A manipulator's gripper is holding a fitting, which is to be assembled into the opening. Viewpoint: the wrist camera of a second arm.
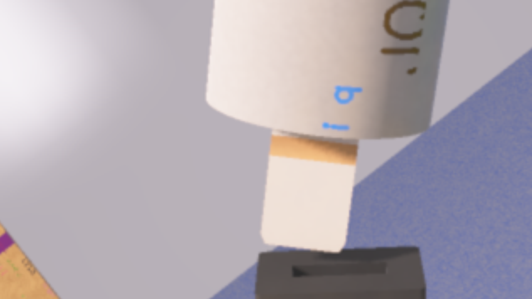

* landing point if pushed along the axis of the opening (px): (303, 268)
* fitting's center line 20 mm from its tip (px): (324, 61)
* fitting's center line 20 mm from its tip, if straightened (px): (292, 61)
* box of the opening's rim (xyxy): [291, 262, 387, 277]
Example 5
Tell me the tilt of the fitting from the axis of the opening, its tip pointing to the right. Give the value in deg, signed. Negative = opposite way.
-9.1
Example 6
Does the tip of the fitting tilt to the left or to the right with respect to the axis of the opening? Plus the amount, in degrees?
left, 9.1 degrees
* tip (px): (302, 245)
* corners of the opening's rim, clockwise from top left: (292, 265), (386, 262), (387, 273), (291, 277)
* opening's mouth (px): (339, 269)
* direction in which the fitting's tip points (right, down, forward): [-0.12, 0.94, 0.32]
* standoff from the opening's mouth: 2.6 mm
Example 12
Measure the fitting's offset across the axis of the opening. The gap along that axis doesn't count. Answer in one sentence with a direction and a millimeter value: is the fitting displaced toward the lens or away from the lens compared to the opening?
It is displaced 0.7 mm away from the lens.
